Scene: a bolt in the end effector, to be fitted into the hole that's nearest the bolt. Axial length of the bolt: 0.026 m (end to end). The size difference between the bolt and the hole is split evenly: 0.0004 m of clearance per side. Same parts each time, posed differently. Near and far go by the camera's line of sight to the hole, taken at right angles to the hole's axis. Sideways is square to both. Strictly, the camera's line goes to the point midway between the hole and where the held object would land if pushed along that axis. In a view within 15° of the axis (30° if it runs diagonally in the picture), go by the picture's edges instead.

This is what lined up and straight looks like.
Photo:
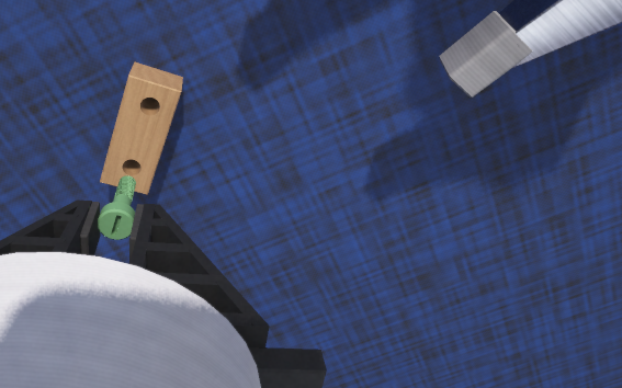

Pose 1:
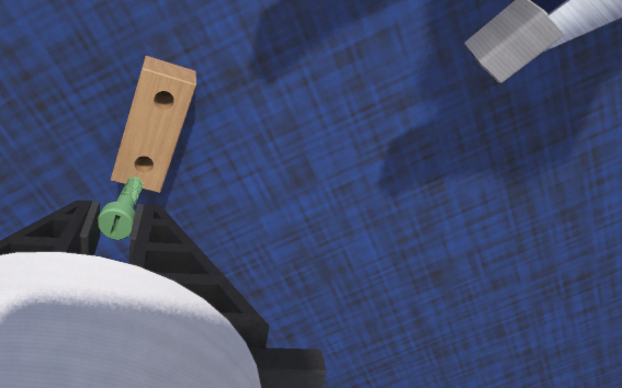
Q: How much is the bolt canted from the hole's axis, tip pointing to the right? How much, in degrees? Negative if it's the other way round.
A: 8
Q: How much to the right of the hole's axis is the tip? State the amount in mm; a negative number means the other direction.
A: -1.9
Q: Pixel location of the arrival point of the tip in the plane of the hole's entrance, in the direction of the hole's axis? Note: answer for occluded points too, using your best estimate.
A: (136, 175)
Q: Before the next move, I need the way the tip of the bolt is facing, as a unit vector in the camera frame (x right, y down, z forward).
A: [0.07, -0.42, 0.91]
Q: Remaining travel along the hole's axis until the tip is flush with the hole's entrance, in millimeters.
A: 6.0 mm

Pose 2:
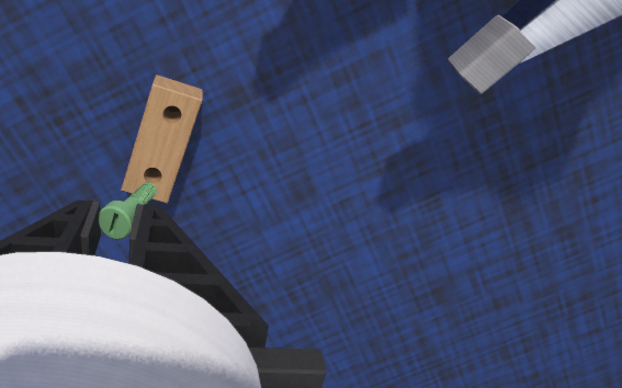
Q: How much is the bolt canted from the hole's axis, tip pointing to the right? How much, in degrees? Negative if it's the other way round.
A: 19
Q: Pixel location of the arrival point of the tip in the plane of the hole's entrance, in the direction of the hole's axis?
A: (153, 171)
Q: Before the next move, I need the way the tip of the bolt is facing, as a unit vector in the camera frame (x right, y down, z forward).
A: [0.28, -0.32, 0.90]
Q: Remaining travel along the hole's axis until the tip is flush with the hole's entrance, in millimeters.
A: 15.3 mm

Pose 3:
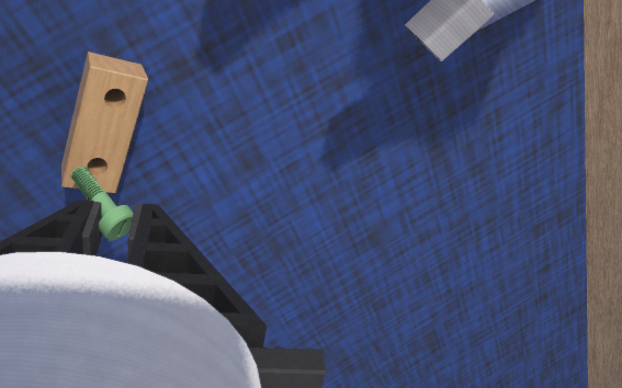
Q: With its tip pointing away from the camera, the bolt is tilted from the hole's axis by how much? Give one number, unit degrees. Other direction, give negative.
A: -24
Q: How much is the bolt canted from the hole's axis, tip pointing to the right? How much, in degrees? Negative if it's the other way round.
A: -26
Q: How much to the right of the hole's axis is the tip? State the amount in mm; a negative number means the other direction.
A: -6.3
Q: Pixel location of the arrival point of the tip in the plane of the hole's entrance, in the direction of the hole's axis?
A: (78, 164)
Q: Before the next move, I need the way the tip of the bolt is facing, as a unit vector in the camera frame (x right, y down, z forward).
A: [-0.64, -0.65, 0.41]
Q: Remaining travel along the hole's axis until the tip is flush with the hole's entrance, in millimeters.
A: 5.2 mm

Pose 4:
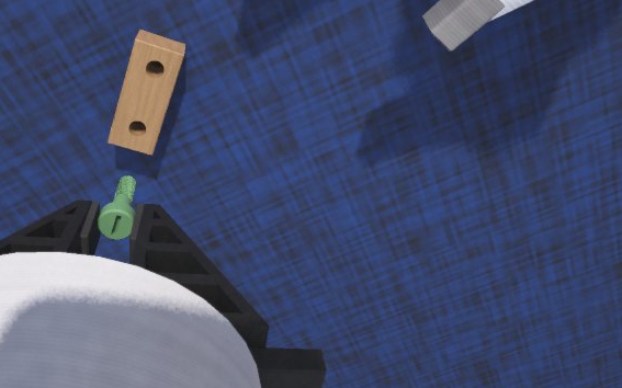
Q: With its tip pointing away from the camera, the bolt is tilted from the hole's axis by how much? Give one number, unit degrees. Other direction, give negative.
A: 0
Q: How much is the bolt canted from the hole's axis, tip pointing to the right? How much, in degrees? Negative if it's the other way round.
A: 0
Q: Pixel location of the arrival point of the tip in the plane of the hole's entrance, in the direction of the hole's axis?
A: (137, 147)
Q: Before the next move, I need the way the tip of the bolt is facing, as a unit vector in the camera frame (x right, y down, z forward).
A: [-0.04, -0.44, 0.90]
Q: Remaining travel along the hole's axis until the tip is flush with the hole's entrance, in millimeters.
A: 28.0 mm

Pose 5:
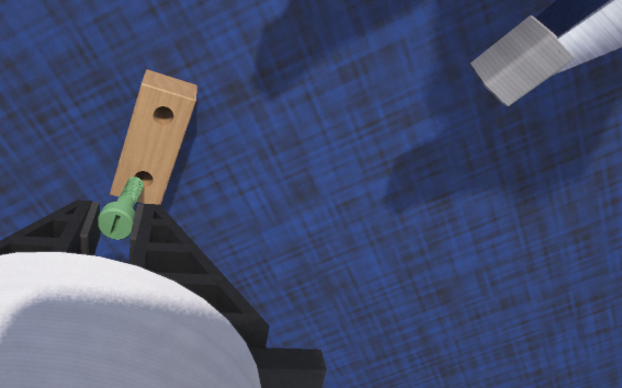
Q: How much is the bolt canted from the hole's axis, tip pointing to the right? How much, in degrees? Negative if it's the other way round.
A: 7
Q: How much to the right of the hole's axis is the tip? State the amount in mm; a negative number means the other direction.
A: -2.3
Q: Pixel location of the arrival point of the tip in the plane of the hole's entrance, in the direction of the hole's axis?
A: (136, 180)
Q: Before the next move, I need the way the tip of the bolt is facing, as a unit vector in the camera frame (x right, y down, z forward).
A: [0.07, -0.42, 0.91]
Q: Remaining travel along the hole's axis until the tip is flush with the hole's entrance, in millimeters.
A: 2.3 mm

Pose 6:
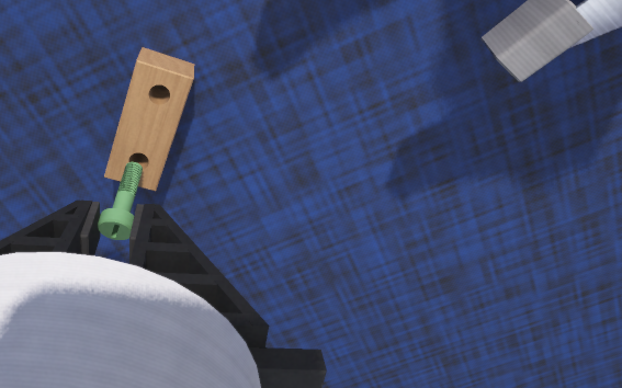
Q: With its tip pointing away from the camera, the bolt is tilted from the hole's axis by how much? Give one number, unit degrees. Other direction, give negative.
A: -22
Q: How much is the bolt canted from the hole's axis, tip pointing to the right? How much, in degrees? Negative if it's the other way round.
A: 2
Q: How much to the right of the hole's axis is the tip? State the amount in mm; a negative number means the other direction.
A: -1.0
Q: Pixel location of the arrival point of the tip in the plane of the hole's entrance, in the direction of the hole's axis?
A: (135, 164)
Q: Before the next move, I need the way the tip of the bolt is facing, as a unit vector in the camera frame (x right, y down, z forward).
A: [0.10, -0.73, 0.68]
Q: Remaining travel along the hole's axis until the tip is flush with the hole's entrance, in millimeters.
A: 1.8 mm

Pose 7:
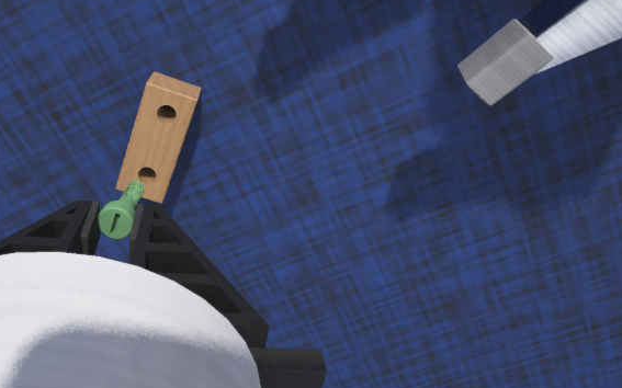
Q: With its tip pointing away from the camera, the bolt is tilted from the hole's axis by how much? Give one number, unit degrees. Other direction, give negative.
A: 1
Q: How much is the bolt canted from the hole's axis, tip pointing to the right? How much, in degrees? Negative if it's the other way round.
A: 4
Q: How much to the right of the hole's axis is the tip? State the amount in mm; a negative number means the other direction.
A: -1.7
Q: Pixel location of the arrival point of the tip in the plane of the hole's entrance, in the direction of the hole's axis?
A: (142, 174)
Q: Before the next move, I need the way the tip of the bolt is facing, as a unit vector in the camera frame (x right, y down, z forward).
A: [0.09, -0.35, 0.93]
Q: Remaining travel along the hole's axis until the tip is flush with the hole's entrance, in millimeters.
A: 10.7 mm
